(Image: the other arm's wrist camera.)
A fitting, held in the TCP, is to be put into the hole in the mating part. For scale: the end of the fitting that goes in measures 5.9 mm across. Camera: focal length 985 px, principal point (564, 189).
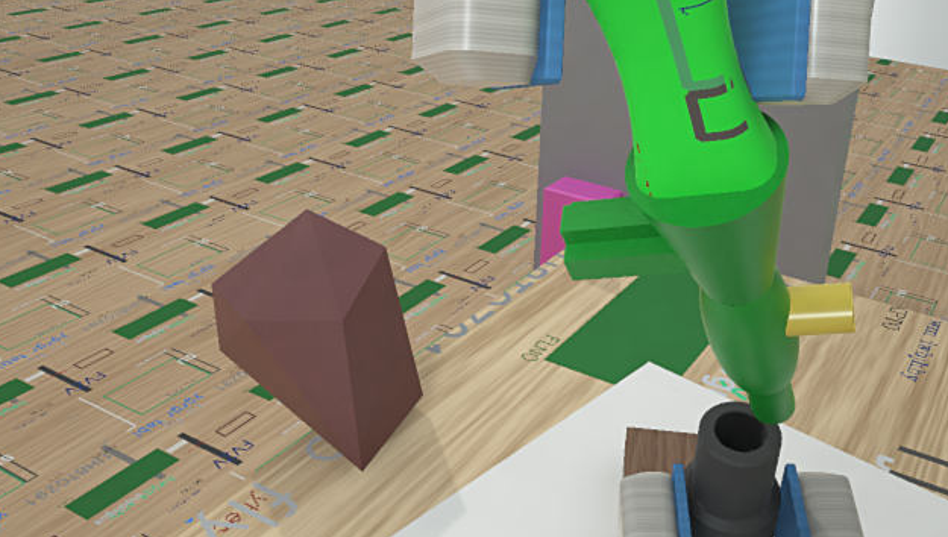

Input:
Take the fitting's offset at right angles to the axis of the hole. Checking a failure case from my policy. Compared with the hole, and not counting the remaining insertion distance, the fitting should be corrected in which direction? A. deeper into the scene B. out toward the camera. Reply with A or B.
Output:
B

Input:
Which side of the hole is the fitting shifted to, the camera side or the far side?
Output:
The far side, 3.3 mm.

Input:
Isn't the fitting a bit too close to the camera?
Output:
No

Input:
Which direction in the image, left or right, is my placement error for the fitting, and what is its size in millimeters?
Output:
Right, 3.6 mm

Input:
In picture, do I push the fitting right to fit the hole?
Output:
No

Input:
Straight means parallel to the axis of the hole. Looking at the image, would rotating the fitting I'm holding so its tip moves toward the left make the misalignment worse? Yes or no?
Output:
No

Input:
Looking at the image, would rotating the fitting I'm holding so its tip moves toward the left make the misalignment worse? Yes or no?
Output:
No

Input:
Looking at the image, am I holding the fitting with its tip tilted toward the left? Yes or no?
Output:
No

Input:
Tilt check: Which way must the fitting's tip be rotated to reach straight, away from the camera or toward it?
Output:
The tip must be rotated 17° toward the camera.

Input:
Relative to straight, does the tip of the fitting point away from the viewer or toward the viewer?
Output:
away
